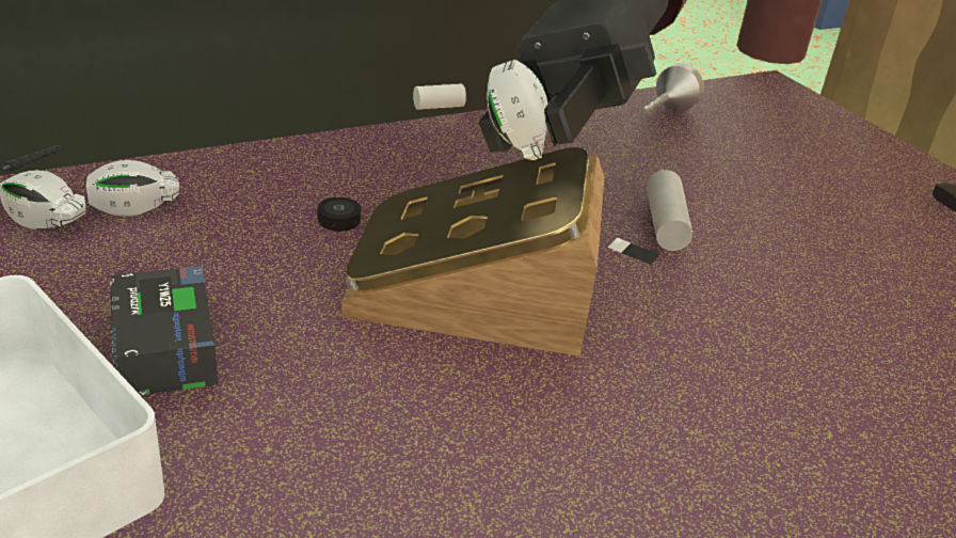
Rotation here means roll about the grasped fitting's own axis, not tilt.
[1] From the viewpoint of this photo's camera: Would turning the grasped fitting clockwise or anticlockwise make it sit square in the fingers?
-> Clockwise
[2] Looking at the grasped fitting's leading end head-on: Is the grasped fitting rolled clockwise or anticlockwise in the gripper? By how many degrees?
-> Clockwise, 17 degrees
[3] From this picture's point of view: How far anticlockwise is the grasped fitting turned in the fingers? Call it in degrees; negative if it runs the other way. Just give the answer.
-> 17
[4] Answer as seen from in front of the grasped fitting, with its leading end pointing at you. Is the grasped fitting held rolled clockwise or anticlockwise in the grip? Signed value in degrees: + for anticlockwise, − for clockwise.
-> -17
